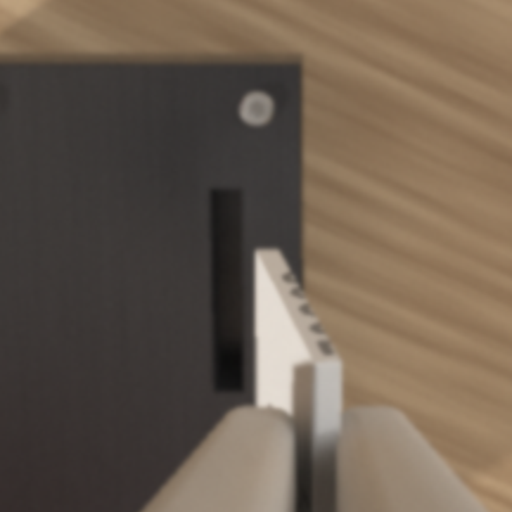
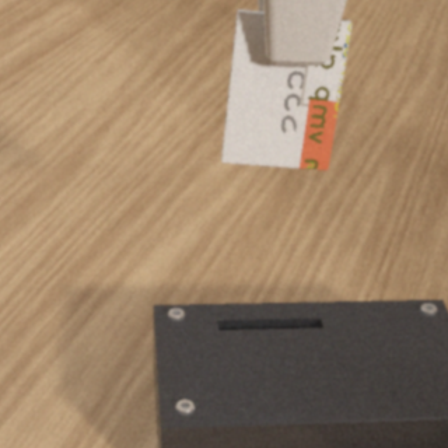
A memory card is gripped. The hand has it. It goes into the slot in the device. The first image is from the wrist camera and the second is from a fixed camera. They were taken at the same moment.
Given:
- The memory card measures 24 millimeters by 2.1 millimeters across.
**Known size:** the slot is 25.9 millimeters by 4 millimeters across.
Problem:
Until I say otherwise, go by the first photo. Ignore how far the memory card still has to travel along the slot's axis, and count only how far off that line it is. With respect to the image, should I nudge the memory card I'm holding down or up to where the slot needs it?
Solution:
down
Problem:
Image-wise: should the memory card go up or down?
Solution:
Down
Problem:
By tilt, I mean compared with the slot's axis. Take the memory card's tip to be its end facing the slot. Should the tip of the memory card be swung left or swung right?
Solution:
It should be swung right.
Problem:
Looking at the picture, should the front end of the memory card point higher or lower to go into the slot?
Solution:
lower
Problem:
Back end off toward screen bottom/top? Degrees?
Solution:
Toward screen bottom, 5°
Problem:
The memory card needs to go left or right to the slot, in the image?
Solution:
Left
